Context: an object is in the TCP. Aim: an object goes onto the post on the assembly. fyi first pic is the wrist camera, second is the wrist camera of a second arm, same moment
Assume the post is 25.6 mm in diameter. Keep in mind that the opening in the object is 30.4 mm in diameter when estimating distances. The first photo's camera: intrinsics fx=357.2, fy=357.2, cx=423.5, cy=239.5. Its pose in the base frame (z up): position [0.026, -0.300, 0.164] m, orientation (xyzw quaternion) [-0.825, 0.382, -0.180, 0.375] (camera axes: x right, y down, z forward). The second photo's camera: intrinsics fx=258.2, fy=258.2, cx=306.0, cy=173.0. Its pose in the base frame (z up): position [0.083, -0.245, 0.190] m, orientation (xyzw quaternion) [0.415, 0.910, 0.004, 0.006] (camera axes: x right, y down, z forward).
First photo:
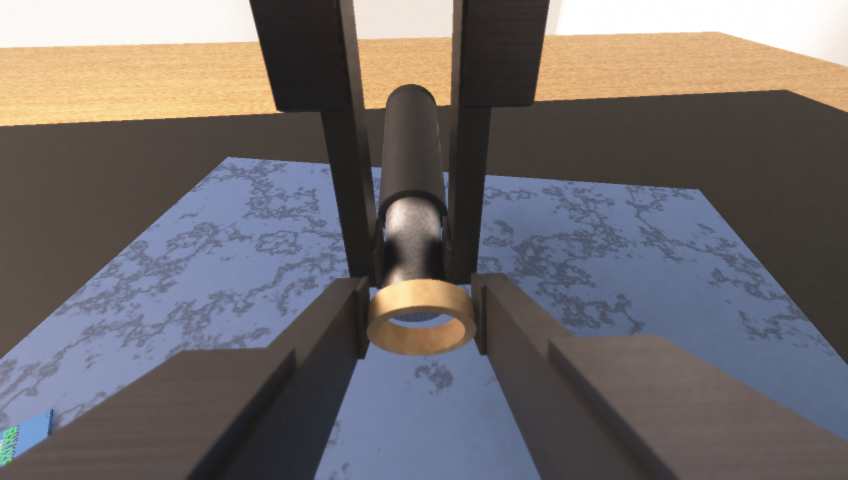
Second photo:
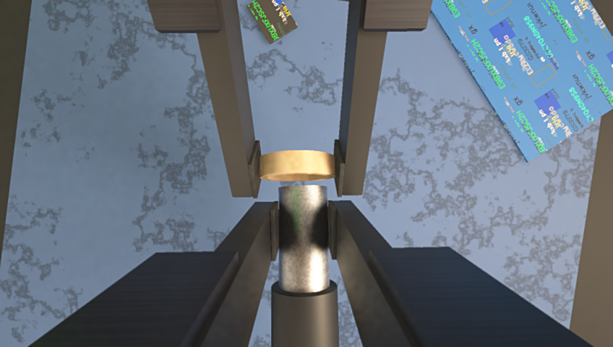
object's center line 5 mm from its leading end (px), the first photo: (421, 320)
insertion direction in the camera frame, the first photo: [-0.03, -0.75, 0.66]
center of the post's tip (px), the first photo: (414, 306)
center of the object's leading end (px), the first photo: (421, 308)
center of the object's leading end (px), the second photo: (297, 177)
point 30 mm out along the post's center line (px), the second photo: (301, 132)
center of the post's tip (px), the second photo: (302, 187)

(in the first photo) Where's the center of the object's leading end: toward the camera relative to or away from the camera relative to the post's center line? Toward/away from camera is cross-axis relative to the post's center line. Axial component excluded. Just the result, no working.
toward

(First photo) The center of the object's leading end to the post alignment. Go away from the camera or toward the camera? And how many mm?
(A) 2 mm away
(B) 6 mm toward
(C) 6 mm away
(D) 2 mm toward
C
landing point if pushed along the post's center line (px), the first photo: (420, 298)
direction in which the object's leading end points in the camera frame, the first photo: [-0.03, -0.75, 0.66]
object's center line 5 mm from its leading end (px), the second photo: (297, 168)
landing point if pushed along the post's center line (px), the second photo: (297, 186)

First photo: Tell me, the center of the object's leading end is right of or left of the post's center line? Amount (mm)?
right, 3 mm

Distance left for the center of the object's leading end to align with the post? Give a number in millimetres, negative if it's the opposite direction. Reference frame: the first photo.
3
